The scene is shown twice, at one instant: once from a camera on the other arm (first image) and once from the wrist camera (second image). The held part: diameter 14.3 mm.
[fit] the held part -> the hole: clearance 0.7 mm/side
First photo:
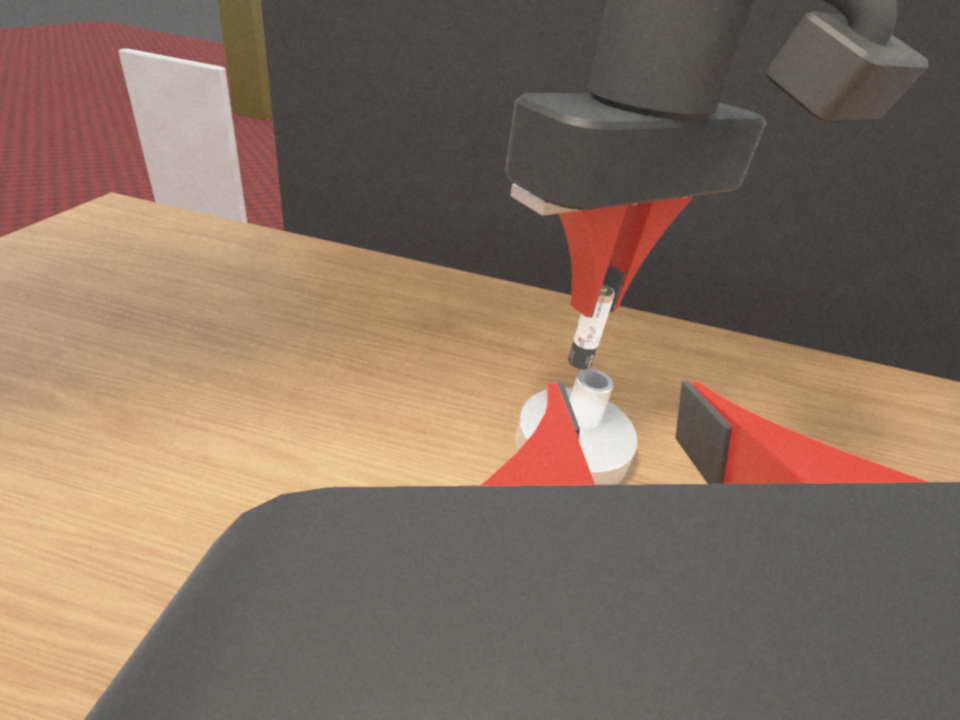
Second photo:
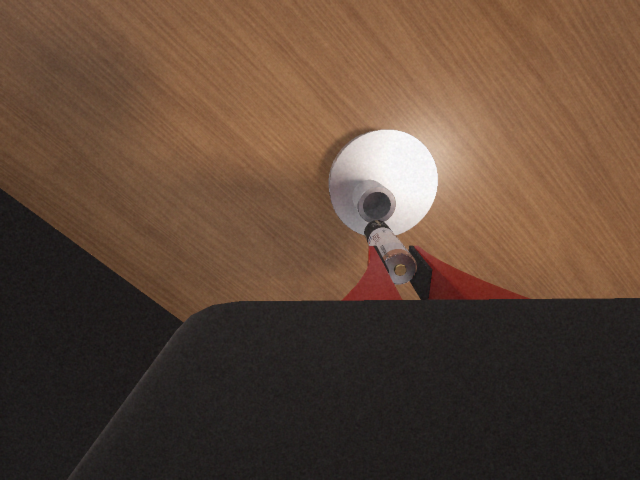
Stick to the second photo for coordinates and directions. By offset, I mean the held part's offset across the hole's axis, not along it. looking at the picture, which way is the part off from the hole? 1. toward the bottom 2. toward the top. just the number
1
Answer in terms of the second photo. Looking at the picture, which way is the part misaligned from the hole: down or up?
Down
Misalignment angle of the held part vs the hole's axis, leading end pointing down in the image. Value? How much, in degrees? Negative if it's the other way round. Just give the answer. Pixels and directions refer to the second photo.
0
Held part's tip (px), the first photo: (579, 362)
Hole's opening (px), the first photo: (595, 380)
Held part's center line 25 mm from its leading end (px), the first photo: (590, 327)
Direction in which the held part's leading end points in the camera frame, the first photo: [-0.13, 0.79, 0.60]
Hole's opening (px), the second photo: (376, 205)
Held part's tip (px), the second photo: (376, 231)
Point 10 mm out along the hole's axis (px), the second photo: (380, 209)
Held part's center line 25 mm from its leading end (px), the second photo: (386, 247)
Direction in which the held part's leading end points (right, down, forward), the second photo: [0.01, -0.31, 0.95]
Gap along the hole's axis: 2.4 mm
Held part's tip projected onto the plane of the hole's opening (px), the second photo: (375, 230)
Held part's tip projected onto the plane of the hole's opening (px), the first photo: (578, 365)
